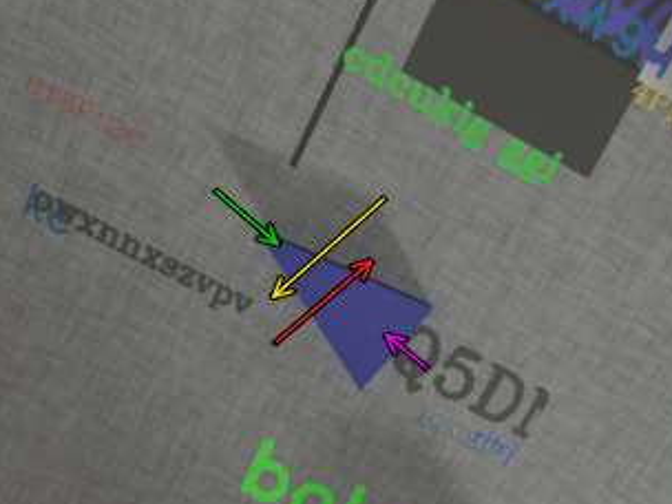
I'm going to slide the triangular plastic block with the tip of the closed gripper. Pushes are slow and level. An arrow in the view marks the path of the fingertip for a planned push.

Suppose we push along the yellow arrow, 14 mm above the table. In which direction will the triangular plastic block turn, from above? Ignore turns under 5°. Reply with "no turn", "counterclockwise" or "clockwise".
counterclockwise
